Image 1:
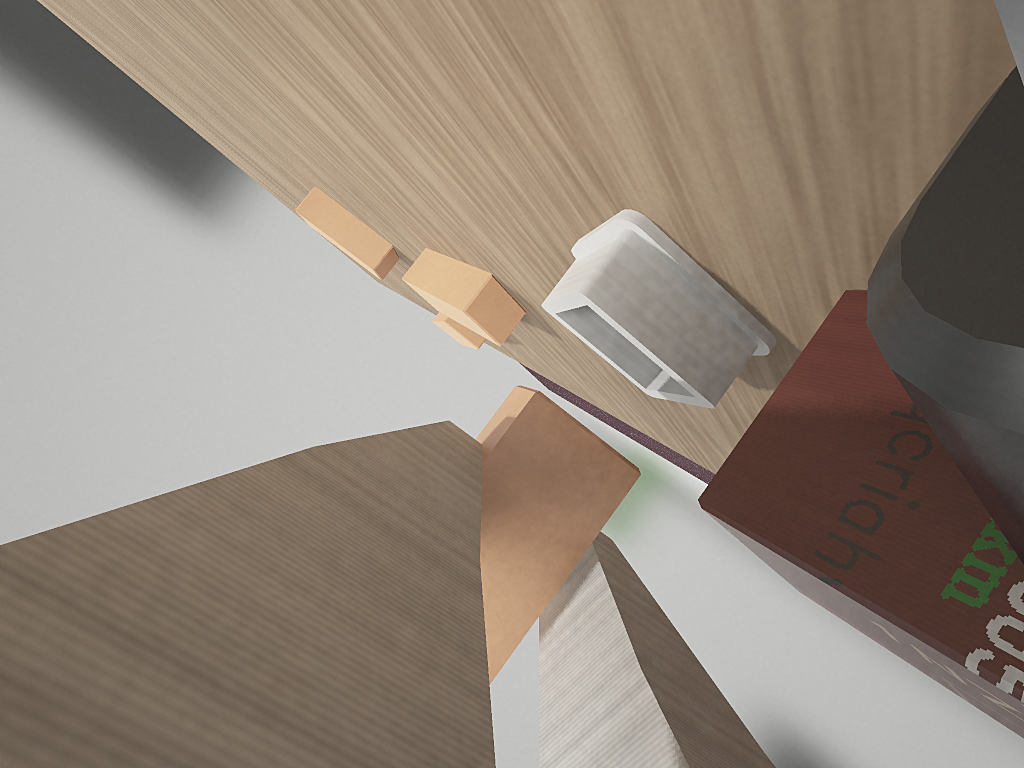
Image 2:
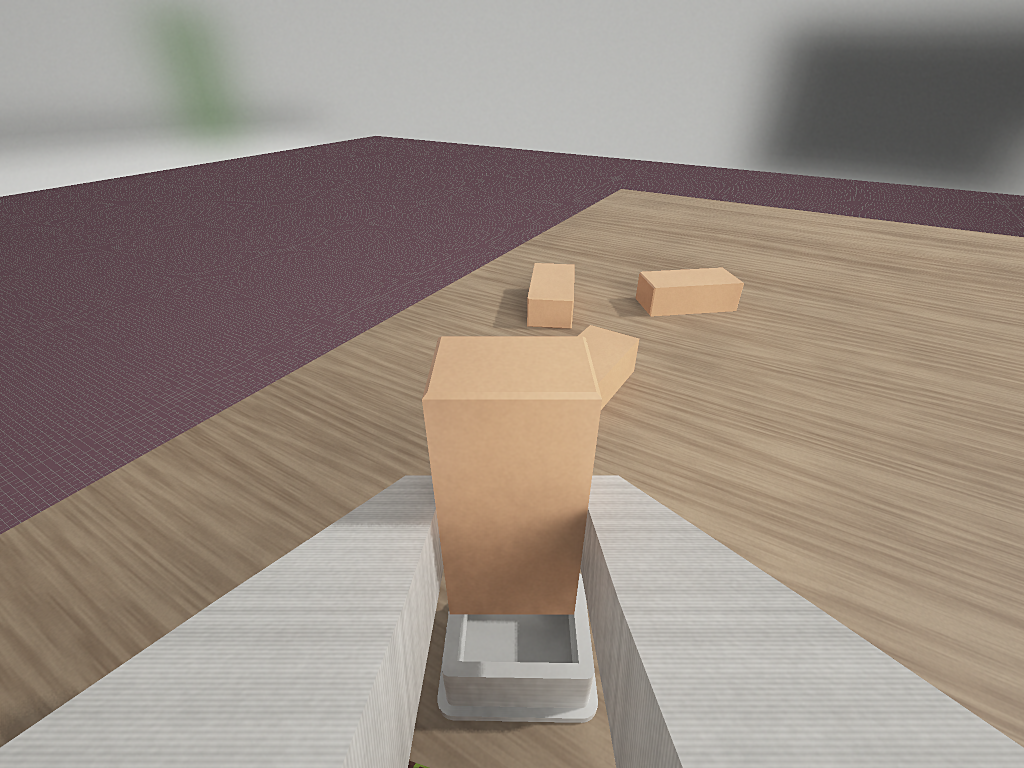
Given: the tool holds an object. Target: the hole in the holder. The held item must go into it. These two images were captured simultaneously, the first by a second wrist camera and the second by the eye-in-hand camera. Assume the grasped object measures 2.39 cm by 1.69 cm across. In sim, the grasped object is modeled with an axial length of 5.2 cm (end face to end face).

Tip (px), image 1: (576, 424)
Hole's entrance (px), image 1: (620, 352)
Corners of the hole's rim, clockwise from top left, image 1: (554, 313), (587, 305), (695, 397), (645, 389)
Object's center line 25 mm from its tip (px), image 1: (495, 534)
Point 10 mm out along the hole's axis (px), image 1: (588, 394)
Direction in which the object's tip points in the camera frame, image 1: [0.60, -0.80, 0.07]
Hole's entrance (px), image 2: (518, 619)
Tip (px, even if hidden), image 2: (511, 577)
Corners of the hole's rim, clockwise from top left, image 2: (465, 581), (571, 583), (579, 663), (457, 661)
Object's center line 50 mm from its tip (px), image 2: (511, 373)
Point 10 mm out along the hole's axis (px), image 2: (518, 593)
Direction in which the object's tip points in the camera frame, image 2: [0.00, 0.83, 0.56]
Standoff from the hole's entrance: 16 mm
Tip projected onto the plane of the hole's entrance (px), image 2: (511, 619)
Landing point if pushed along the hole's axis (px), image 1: (625, 357)

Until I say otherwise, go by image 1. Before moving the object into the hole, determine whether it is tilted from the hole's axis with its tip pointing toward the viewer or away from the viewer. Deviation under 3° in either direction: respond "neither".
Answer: neither

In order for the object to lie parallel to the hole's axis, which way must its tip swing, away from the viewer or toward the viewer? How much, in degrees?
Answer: 0°

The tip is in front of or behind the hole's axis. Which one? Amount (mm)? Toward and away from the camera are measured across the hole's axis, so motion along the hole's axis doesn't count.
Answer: 0 mm

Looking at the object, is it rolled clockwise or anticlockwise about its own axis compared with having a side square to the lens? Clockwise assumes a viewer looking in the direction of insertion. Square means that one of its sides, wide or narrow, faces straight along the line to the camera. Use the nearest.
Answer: Clockwise

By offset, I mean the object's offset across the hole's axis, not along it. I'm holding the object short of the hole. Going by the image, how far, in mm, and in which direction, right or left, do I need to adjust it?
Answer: 1 mm, left
